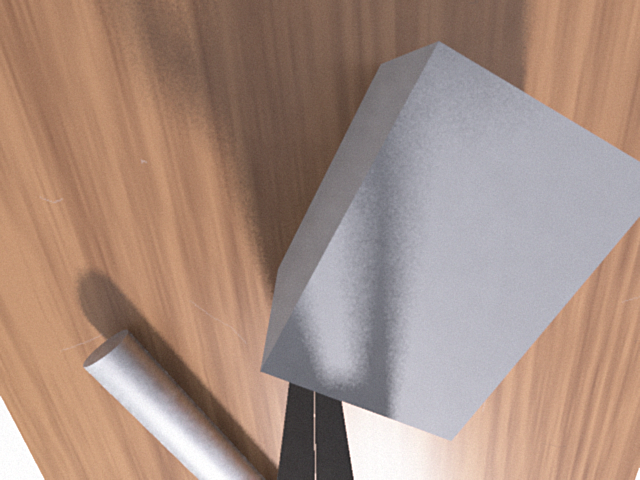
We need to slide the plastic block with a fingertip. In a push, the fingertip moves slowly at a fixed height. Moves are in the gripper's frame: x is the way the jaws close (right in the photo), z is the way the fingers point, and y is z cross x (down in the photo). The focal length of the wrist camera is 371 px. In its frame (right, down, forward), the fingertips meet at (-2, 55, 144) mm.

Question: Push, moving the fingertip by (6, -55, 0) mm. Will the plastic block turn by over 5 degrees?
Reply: Yes

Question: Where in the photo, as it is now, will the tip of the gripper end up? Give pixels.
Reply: (328, 252)

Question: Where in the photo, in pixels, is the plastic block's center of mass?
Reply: (413, 238)

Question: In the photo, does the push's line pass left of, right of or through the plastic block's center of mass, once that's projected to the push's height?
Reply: Left of it
